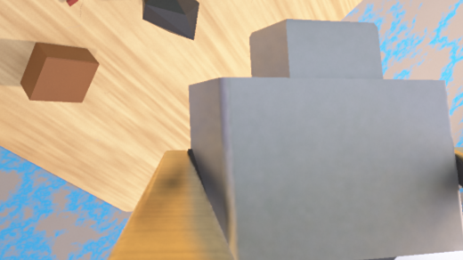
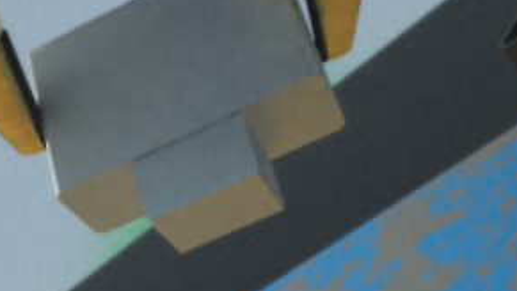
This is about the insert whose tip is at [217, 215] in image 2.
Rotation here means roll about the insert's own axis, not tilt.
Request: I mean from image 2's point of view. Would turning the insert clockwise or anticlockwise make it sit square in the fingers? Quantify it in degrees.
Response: 12 deg clockwise
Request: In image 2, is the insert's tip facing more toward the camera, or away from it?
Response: Toward
